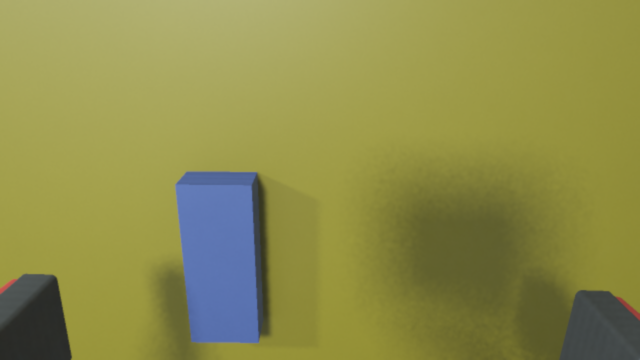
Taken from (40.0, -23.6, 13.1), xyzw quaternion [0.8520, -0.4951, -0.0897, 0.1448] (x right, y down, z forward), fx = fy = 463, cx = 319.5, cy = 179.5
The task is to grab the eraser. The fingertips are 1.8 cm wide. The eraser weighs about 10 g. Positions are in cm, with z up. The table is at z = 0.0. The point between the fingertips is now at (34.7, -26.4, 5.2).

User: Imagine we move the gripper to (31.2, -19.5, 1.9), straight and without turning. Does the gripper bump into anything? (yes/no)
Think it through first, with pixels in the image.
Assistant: Path of the gripper's tip: (315, 325) to (28, 233)
Height above the table: 5.2 cm to 1.9 cm
Nothing is in the way.
Answer: no
